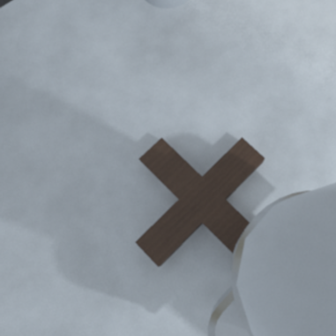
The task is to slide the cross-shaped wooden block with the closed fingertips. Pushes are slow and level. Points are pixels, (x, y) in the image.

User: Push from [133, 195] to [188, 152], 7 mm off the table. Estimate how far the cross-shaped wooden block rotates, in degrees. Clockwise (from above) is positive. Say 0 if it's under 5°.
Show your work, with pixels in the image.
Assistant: In the image, it goes mostly right.
The center of mass is at [202, 200].
The push's line passes above the center of mass.
Pushing right, above the center of mass, turns it clockwise.
Answer: 36
